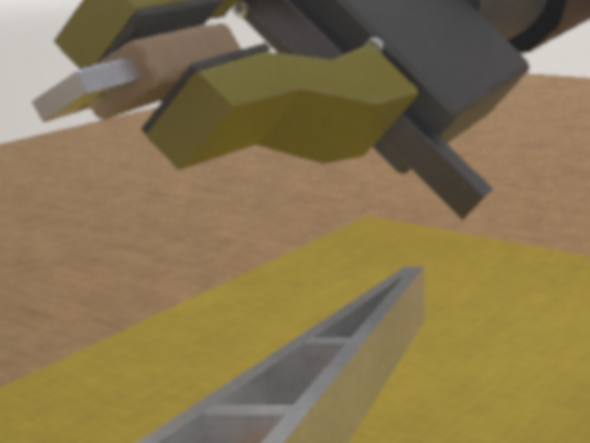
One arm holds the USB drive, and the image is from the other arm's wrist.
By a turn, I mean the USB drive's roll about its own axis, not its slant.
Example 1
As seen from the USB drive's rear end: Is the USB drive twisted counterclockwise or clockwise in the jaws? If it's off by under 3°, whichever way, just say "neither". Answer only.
Counterclockwise

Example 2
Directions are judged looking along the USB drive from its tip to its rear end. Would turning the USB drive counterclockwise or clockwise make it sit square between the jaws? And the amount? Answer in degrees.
Counterclockwise, 17°

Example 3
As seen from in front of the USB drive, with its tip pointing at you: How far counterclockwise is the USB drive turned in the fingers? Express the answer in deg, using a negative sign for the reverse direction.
-17

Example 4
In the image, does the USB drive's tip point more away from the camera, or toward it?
Toward

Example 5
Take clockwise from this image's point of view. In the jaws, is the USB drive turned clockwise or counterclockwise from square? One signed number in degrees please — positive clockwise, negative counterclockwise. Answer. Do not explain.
17
